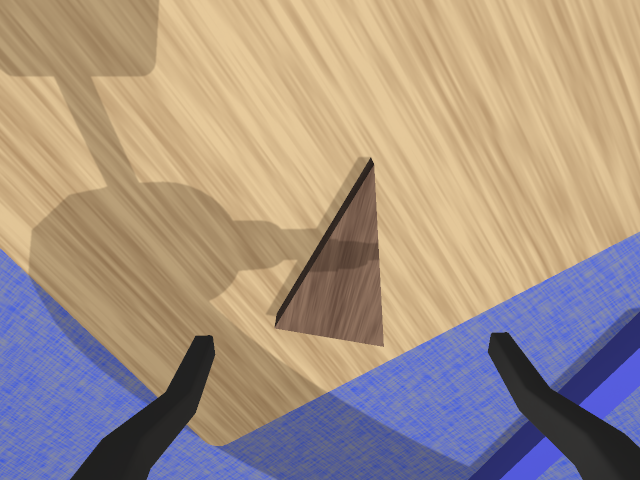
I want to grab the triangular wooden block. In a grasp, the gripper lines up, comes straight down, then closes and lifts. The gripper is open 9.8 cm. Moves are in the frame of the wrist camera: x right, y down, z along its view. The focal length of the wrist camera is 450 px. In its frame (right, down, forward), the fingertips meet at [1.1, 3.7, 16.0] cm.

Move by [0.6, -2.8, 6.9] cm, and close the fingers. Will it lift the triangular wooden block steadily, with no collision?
No

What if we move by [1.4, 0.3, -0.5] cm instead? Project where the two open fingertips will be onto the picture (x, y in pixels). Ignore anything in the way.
[250, 356] and [533, 353]

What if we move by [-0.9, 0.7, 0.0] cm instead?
[188, 365] and [463, 362]

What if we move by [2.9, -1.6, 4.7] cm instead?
[301, 287] and [514, 285]

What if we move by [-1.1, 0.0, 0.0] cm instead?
[184, 346] and [459, 343]
